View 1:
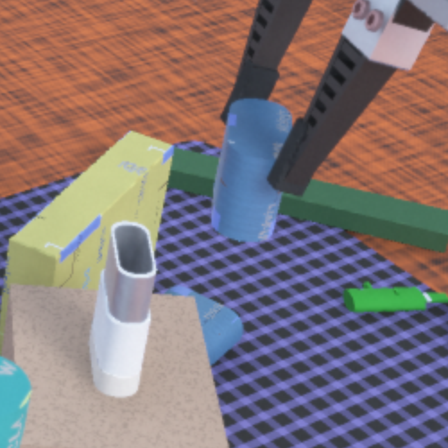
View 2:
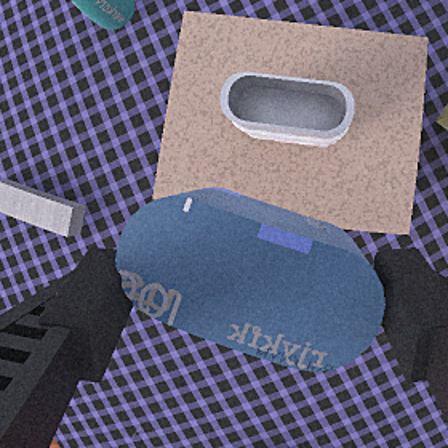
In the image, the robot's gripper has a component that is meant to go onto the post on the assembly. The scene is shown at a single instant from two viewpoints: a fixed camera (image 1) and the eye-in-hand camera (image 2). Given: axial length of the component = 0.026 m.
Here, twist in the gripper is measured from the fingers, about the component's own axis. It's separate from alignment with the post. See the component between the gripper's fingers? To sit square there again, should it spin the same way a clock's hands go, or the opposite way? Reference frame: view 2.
It should spin the opposite way to a clock's hands, by 19°.
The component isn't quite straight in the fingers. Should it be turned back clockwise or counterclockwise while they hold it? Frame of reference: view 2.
It should be turned back counterclockwise, 19 degrees.
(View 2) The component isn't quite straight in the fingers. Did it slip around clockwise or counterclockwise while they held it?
It slipped around clockwise, 19 degrees.
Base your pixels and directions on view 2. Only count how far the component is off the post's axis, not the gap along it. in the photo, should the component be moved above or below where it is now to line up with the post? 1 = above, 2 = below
1
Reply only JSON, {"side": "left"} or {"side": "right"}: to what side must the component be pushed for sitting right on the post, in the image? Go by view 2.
{"side": "right"}
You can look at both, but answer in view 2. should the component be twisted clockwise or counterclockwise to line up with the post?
counterclockwise
